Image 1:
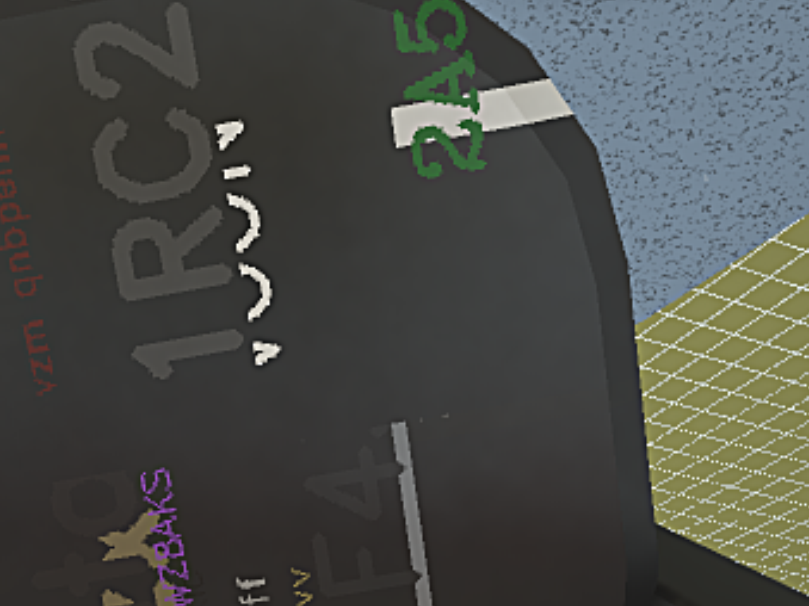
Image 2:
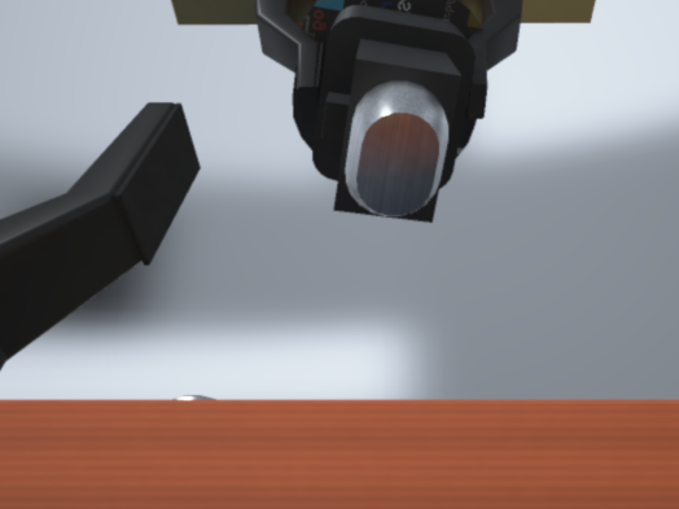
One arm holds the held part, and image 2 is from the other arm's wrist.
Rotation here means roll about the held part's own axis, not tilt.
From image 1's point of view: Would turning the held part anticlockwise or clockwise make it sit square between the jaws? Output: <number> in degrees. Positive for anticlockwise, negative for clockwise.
-10
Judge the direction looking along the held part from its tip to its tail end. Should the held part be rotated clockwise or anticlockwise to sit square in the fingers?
anticlockwise
